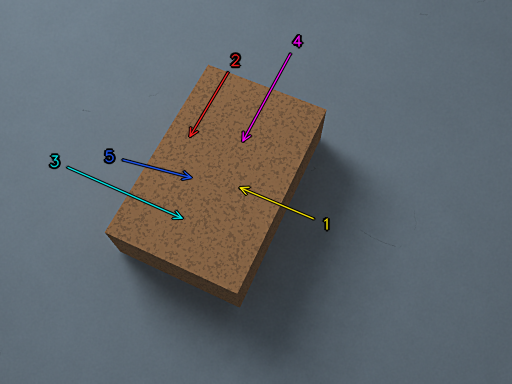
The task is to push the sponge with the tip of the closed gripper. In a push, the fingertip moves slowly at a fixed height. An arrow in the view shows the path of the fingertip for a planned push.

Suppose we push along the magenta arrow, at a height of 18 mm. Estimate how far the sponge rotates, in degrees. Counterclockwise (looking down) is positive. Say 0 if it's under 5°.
0
